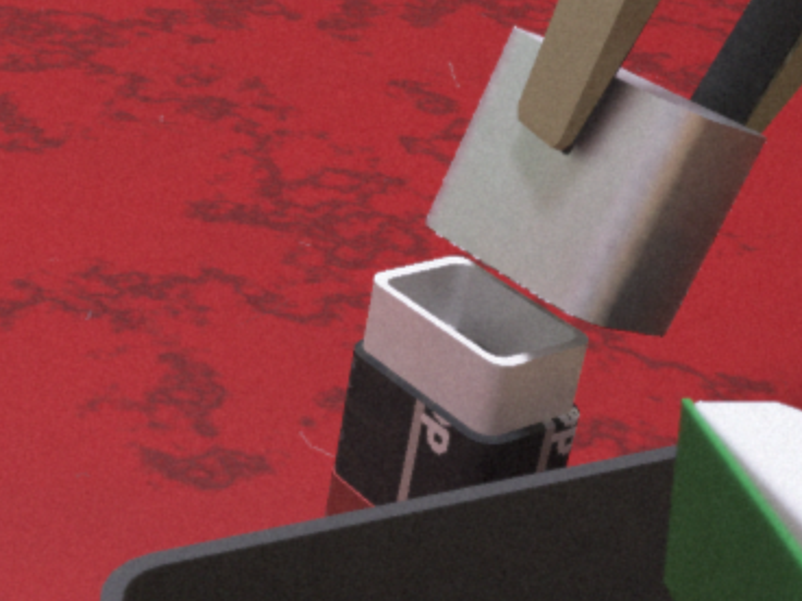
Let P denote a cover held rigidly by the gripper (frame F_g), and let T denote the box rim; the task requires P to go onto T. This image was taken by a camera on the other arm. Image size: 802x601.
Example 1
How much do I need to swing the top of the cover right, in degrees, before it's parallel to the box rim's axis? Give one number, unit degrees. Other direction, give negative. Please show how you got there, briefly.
Bottom at (542, 278)
30 mm back along its center line: (631, 95)
If it were straight, that would be at (584, 92)
The difference has a component of 48.0 px right
At about 7.08 px/mm, that's 48.0 / 7.08 = 6.8 mm
Its top leans asin(6.8 / 30) = 13° that way, so its bottom points left
Answer: -13
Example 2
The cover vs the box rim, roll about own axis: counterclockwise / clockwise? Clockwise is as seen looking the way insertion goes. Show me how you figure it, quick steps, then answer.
Across its bottom, its midline runs from (460, 228) to (633, 333)
Matched to the box rim, that would run from (463, 229) to (629, 333)
So it's rolled about 3° counterclockwise
Answer: Counterclockwise
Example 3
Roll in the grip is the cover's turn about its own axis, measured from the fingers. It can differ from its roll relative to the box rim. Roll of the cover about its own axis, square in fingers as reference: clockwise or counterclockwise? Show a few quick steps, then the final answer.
Across its bottom, its midline runs from (460, 228) to (633, 333)
Square in the fingers, that would run from (474, 232) to (619, 330)
So it's rolled about 10° counterclockwise
Answer: Counterclockwise
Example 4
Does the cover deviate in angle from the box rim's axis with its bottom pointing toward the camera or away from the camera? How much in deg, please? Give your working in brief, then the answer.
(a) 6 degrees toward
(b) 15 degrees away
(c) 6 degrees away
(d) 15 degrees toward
If it were straight, the cover would be seen about 65° from end-on
It's seen about 80° from end-on
Its top leans 80 - 65 = 15° away from the camera, so its bottom points toward the camera
Answer: d
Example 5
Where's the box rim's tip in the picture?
(479, 307)
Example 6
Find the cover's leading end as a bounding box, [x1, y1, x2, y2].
[410, 218, 678, 340]
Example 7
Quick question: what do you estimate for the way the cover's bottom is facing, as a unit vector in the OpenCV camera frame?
[-0.37, 0.88, 0.30]
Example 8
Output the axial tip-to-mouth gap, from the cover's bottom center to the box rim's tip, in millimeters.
6.6 mm
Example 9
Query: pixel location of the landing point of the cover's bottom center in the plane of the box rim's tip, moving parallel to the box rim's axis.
(533, 316)
